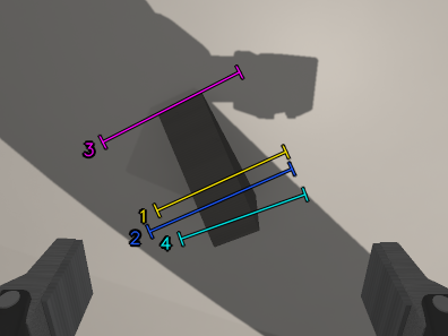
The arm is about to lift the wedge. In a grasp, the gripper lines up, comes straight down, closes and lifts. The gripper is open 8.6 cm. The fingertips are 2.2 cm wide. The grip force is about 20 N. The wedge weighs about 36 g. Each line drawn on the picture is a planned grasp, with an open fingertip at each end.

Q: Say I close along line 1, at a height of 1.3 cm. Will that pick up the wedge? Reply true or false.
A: true
